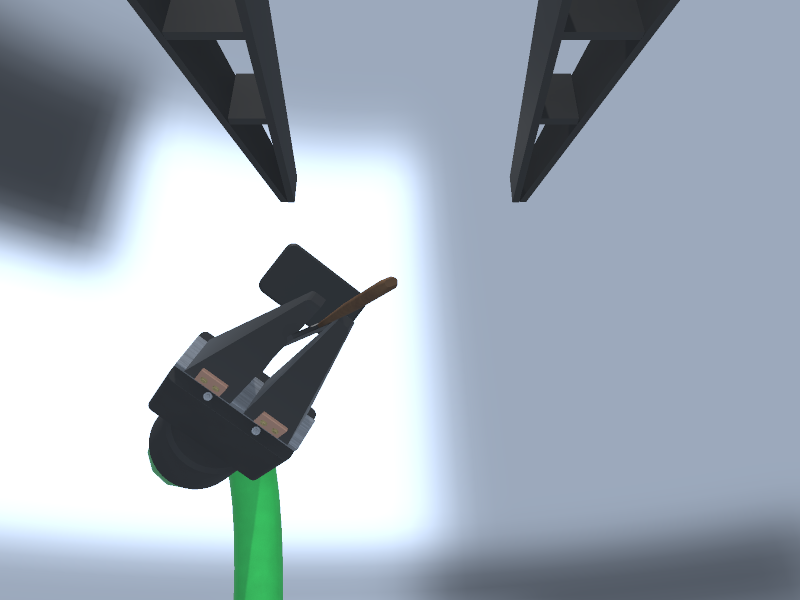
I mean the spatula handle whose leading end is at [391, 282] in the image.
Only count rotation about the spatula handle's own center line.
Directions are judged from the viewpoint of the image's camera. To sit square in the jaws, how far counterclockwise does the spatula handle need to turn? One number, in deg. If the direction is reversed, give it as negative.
30
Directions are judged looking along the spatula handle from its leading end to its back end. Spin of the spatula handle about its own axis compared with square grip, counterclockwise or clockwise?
Clockwise
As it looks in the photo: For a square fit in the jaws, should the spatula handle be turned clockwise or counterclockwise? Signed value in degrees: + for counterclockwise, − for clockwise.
30
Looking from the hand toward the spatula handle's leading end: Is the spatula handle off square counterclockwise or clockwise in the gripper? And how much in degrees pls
30° counterclockwise
